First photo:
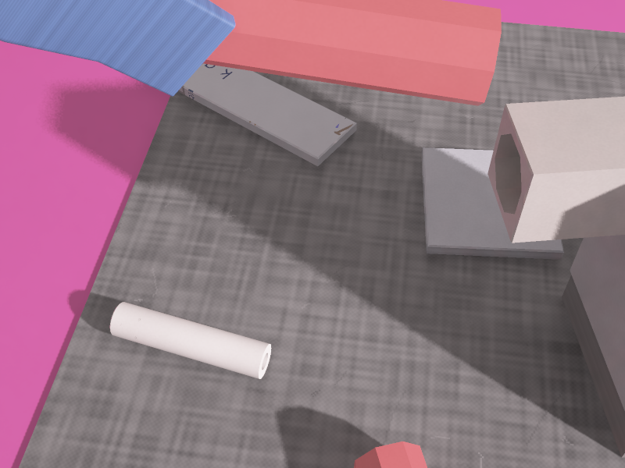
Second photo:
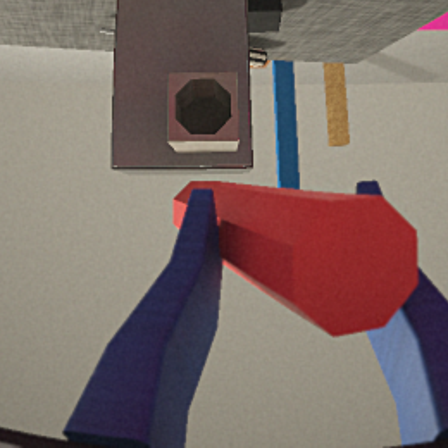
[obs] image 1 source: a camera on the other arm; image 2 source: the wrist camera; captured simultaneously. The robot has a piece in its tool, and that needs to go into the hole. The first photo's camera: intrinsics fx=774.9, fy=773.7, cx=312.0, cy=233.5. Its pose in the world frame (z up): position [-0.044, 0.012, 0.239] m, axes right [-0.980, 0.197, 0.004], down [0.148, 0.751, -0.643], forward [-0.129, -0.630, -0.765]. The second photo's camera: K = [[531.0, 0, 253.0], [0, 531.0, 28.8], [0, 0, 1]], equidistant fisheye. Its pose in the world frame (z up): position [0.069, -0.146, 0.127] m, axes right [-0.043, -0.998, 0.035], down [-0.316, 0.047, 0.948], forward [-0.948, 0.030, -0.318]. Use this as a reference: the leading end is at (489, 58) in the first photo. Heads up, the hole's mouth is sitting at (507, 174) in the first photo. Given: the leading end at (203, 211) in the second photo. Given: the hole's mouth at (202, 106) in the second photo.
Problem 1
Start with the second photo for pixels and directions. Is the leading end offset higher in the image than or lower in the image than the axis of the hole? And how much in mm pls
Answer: 38.4 mm lower

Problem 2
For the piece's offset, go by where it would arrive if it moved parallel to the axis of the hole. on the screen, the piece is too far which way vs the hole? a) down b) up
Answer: a

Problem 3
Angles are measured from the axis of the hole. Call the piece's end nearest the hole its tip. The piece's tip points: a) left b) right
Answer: a

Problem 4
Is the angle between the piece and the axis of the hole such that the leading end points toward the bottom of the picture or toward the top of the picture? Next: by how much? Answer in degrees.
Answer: 3.7° up

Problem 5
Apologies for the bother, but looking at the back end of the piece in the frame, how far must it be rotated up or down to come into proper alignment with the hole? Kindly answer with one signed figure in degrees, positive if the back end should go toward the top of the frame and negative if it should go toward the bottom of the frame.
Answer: +3.7°

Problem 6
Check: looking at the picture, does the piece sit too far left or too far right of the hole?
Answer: Too far right
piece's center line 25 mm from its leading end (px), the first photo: (380, 42)
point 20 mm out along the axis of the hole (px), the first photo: (433, 179)
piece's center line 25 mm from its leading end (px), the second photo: (221, 218)
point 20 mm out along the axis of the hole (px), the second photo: (200, 95)
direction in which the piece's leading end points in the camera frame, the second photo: [-0.30, 0.24, 0.92]
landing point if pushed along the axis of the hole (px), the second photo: (204, 210)
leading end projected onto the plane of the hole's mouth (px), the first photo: (540, 55)

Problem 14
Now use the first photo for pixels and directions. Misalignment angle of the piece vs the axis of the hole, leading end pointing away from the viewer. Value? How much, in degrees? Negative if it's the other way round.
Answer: -7.5
